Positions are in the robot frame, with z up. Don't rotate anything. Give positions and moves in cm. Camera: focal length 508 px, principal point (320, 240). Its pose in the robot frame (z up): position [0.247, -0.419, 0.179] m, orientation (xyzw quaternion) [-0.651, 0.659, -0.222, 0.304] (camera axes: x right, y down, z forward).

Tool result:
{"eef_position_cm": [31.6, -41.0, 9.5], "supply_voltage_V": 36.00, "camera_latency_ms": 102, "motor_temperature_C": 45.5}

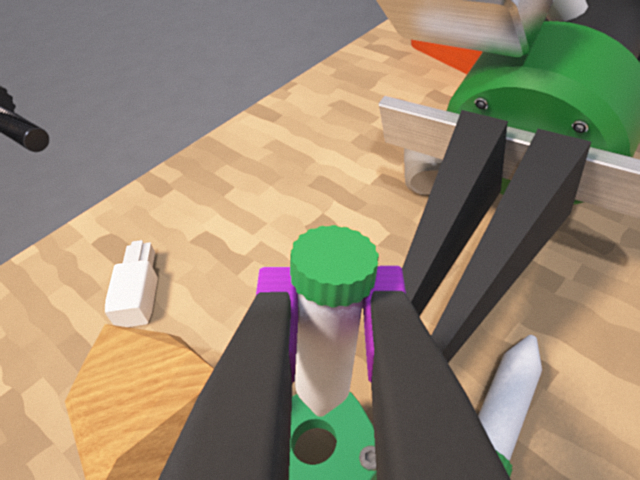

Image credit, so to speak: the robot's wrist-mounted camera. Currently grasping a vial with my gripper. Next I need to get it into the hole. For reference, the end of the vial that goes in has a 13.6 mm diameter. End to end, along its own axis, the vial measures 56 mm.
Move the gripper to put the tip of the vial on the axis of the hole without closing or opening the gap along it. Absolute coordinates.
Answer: [31.9, -40.5, 9.5]
